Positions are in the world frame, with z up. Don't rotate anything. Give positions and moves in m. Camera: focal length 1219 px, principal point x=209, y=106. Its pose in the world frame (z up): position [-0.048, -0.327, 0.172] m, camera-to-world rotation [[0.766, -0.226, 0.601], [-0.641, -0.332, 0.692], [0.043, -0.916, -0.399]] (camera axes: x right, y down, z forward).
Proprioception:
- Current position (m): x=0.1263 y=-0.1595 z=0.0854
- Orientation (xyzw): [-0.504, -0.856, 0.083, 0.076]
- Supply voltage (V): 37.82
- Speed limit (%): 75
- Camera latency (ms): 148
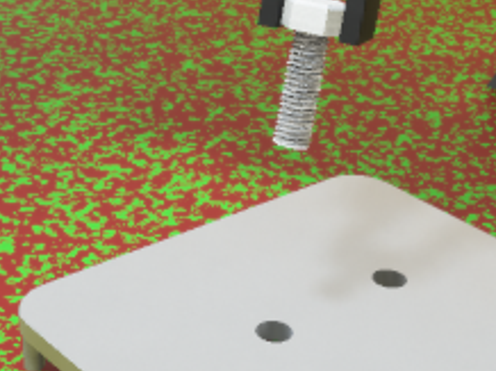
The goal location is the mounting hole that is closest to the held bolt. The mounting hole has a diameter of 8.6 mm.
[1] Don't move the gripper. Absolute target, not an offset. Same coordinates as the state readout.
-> x=0.1263 y=-0.1595 z=0.0854
